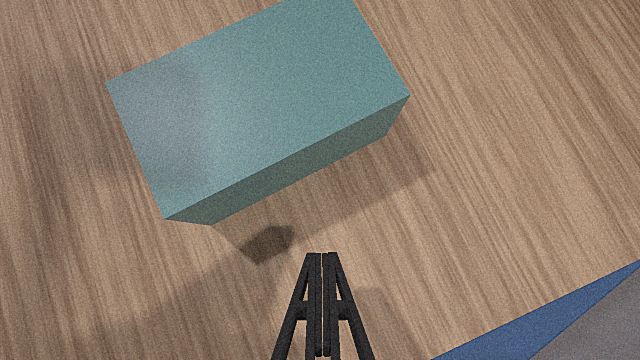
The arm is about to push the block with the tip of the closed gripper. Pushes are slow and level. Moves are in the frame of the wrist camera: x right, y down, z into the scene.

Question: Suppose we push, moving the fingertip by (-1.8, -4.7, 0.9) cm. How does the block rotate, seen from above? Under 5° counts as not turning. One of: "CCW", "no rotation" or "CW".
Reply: no rotation

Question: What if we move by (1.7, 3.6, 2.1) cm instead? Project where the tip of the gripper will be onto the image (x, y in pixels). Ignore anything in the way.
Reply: (362, 333)

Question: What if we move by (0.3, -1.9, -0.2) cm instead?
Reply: (330, 204)

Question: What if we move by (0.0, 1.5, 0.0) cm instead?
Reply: (321, 300)

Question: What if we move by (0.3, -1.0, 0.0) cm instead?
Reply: (331, 230)
